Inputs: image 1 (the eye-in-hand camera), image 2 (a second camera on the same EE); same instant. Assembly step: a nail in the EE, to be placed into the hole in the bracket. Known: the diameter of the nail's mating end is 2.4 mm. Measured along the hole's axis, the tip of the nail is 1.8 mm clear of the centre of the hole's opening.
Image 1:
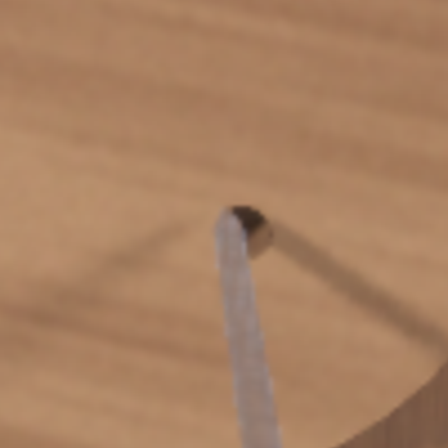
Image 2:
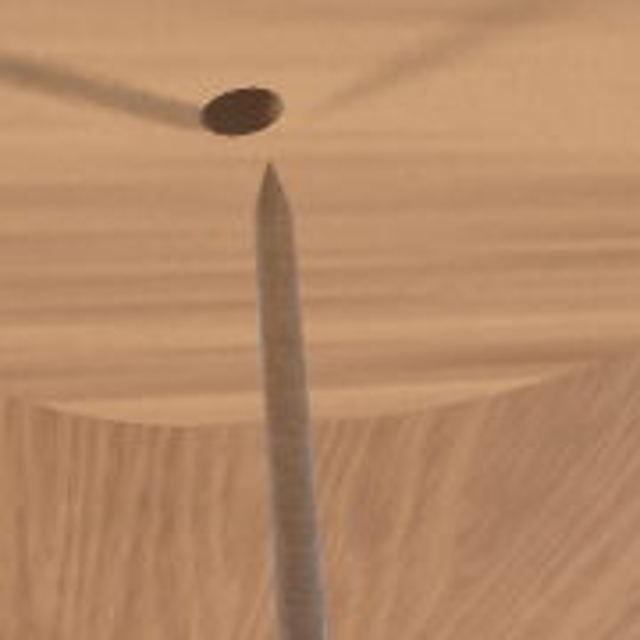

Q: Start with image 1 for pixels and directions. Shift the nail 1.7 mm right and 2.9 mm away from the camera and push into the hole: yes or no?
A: No. Swing the nail's rear end 7° left, pivoting on its leading end. Then make that move, and push it straight in.
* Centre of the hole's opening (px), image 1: (243, 233)
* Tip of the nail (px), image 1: (224, 208)
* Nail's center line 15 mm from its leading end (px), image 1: (240, 311)
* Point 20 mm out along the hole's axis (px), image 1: (232, 372)
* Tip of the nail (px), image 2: (269, 163)
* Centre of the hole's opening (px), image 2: (242, 112)
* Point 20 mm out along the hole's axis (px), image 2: (310, 442)
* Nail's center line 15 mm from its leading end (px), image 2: (285, 401)
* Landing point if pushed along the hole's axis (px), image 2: (264, 137)
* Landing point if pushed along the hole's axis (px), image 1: (225, 199)
